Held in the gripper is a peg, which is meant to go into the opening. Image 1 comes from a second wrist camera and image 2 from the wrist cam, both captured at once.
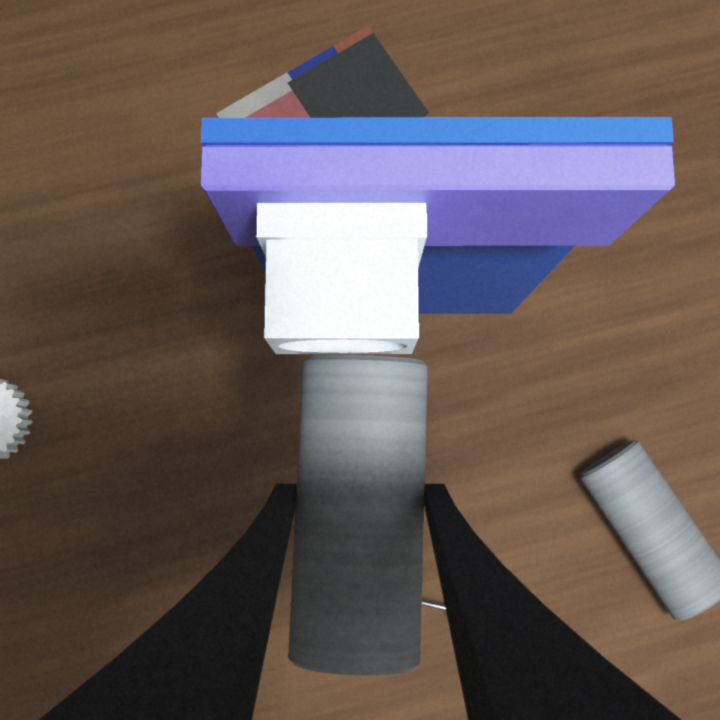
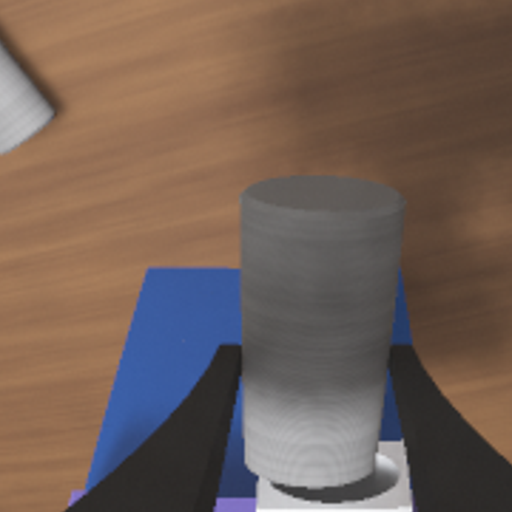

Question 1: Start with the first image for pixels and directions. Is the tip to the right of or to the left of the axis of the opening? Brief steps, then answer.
Tip at (365, 359), opening at (342, 346)
Gap along the axis ≈ 3.0 mm
Pushed straight in, it lands at (365, 346)
Its miss has a component of 22.3 px to the right
Scale that way ≈ 4.18 px/mm
Offset = 22.3 / 4.18 = 5.3 mm
Answer: Right
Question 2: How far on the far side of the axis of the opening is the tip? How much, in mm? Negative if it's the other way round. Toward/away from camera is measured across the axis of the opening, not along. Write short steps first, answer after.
The first image: tip at (365, 359), opening at (342, 346)
The second image: tip at (310, 464), opening at (333, 474)
Let g be the gap along the axis, d the offset away from the first image's camera, and s the offset to the right in the first image
s ≈ 5.3 mm
In the first image it looks 3.0 mm out along the axis: 0.98 g + 0.18 d = 3.0
In the second image it looks 2.2 mm out along the axis: 0.65 g + 0.76 d - 0.02 s = 2.2
Solving: g = 3.0 mm, d = 0.5 mm
Answer: +0.5
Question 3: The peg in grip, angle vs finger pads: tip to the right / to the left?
Right
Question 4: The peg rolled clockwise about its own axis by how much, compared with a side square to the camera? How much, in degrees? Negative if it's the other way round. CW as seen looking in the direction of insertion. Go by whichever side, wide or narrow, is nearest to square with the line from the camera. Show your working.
Across its tip, its midline runs from (308, 357) to (421, 361)
Square to the camera, that would run from (308, 357) to (421, 361)
So it's rolled about 0°
Answer: 0
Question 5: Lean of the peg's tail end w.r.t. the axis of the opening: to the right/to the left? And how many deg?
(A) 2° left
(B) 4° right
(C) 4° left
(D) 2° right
A
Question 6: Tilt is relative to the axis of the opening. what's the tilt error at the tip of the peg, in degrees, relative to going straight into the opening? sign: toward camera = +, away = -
+2°
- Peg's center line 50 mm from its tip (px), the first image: (357, 574)
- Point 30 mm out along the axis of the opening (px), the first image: (342, 473)
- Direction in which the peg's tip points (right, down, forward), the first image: [0.04, -0.99, 0.12]
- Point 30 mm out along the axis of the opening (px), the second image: (335, 380)
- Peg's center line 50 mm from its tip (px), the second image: (319, 284)
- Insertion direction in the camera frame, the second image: [0.00, 0.86, 0.50]
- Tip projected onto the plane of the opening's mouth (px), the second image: (310, 472)
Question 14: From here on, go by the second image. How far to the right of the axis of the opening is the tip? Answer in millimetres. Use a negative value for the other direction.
-5.3
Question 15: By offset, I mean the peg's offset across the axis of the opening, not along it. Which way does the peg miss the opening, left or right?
left
